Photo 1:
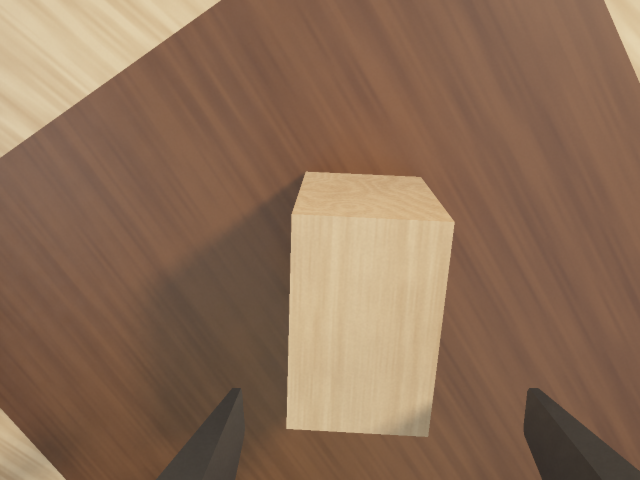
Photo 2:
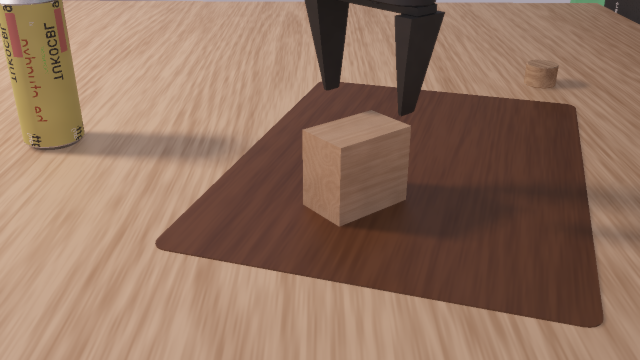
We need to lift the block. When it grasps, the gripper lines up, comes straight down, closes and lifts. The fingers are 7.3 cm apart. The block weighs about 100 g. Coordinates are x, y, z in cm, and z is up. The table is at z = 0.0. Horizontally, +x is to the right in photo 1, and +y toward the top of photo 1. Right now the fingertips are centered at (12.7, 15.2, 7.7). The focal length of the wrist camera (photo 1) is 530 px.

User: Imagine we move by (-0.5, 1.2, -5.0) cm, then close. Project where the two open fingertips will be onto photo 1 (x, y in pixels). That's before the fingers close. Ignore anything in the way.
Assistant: (251, 291) and (464, 289)

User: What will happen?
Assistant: It's held firmly, and lifts cleanly.

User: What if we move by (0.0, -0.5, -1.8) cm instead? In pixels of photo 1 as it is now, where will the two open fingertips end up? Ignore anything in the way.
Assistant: (254, 388) and (502, 388)

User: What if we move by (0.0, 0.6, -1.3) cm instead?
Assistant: (250, 362) and (511, 361)

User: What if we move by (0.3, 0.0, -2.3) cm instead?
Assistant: (267, 363) and (511, 362)

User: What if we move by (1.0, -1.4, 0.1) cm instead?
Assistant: (282, 457) and (559, 458)

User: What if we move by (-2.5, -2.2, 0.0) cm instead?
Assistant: (157, 474) and (423, 475)
